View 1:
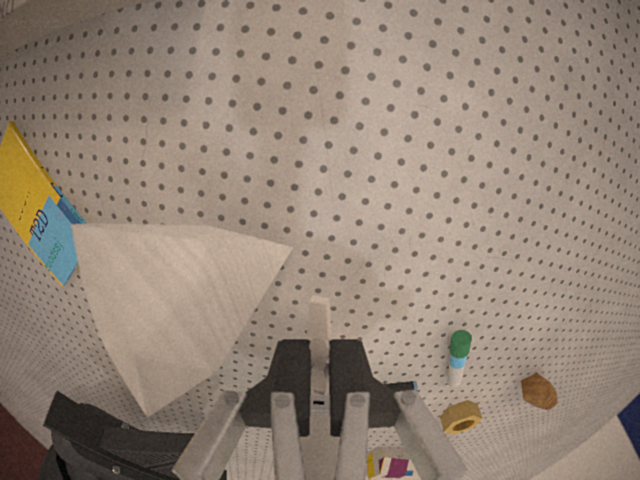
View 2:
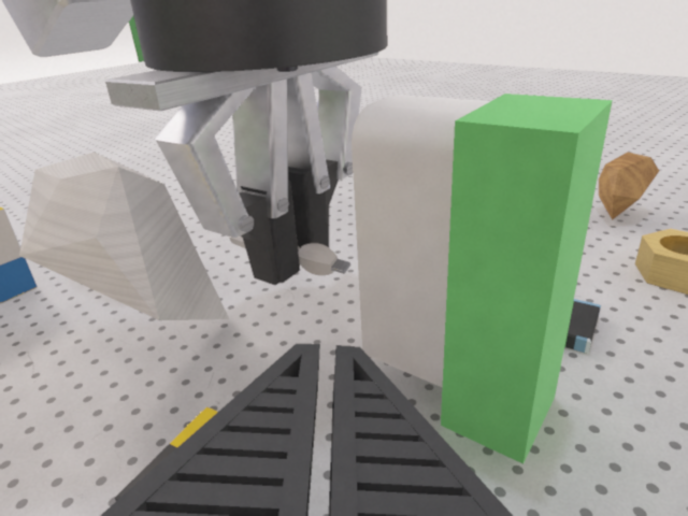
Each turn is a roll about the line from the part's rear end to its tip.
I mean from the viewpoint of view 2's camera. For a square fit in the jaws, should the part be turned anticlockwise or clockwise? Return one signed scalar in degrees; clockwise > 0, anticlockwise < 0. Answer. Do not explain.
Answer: 18
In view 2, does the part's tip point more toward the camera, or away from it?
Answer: toward
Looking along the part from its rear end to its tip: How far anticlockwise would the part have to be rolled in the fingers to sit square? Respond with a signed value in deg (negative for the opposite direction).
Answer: 18
